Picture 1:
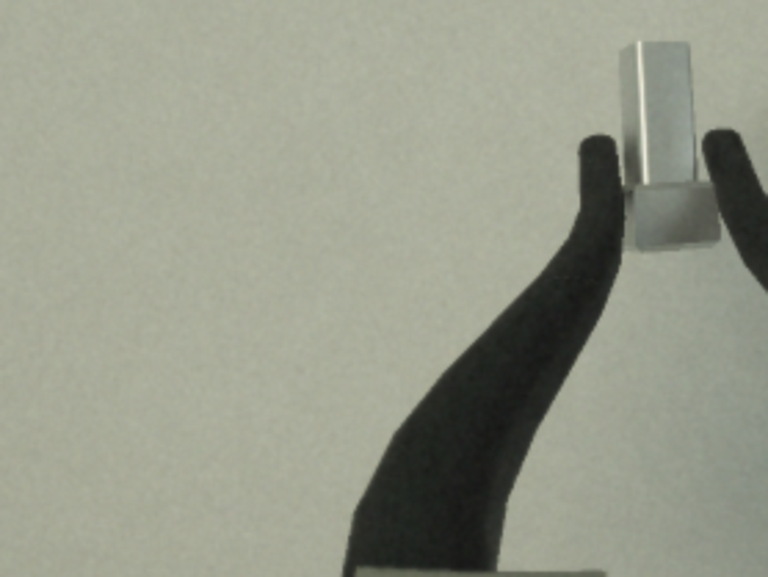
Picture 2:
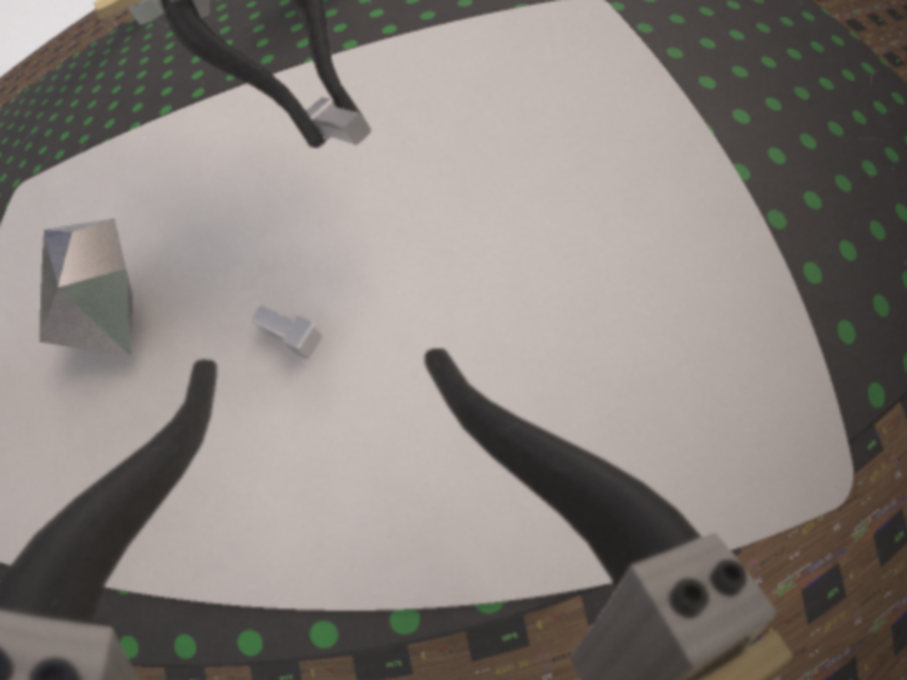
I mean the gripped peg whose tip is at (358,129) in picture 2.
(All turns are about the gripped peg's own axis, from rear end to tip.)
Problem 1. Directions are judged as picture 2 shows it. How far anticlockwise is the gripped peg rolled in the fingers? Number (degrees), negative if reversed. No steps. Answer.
15

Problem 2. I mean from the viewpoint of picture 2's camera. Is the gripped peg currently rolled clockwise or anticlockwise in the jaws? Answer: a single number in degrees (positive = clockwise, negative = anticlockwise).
-15

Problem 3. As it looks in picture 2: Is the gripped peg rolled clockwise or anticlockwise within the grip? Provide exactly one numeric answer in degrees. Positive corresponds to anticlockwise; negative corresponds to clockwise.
15

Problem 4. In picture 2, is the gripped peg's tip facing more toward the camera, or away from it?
Toward

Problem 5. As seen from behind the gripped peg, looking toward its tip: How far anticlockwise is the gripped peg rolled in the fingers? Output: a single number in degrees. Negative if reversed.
-15
